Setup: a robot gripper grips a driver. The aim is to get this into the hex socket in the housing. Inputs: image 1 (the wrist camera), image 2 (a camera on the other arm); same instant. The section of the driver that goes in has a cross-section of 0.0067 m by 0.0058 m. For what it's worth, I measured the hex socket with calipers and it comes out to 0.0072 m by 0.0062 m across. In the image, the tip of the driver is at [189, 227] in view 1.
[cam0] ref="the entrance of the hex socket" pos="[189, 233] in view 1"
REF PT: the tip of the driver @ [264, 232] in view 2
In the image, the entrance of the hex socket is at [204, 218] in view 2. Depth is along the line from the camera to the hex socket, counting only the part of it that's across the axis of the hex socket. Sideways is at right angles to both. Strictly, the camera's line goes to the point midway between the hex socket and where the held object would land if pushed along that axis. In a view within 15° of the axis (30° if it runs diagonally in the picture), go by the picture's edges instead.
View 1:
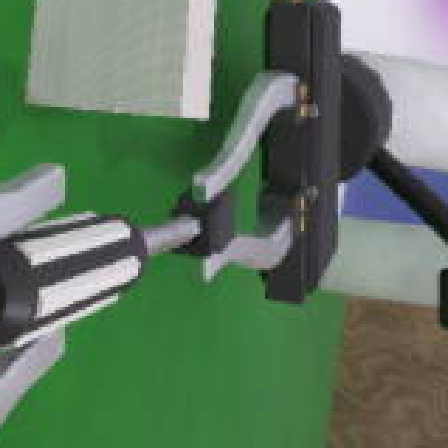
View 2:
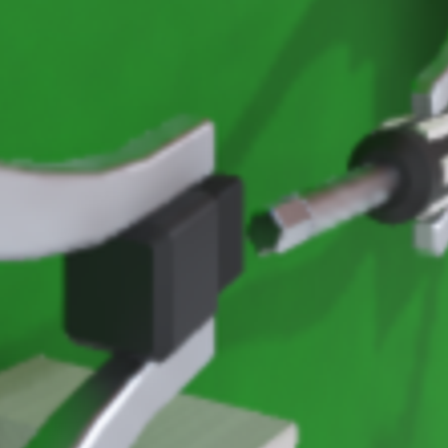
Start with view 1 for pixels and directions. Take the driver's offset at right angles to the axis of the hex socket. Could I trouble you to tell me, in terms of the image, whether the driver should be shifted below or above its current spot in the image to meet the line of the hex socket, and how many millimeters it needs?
Below, 5 mm
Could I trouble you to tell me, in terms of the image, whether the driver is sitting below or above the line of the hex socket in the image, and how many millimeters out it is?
Above, 5 mm
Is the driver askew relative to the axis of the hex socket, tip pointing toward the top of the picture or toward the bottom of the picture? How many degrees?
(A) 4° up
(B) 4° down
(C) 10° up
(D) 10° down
D
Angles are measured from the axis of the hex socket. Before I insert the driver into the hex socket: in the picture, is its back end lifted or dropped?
Lifted
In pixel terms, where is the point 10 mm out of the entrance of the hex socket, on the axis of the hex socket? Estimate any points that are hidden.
[177, 243]
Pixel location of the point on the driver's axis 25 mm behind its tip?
[158, 237]
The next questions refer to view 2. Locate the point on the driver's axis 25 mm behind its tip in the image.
[329, 203]
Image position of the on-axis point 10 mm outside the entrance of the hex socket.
[236, 194]
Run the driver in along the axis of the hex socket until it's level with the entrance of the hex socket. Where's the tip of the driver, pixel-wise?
[229, 262]
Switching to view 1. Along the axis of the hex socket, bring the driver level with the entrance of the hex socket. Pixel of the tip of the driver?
[202, 216]
